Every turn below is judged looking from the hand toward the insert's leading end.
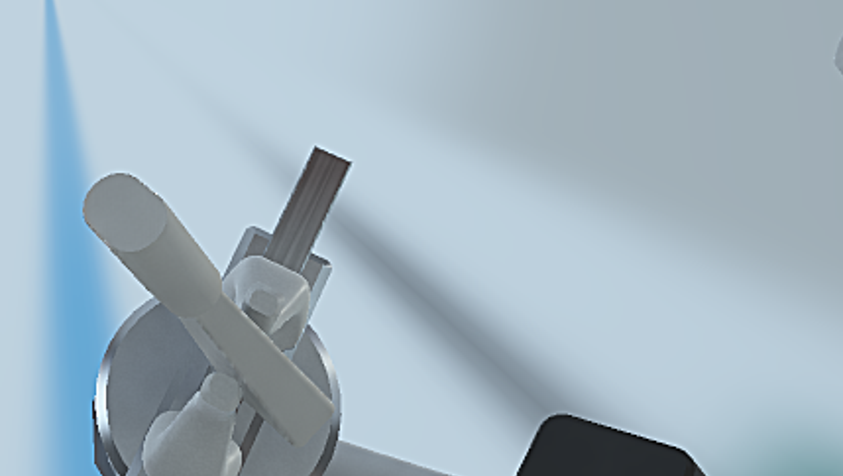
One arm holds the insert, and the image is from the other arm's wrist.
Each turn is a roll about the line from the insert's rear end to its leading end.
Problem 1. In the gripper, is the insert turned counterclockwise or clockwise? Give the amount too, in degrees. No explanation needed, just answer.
Counterclockwise, 19°
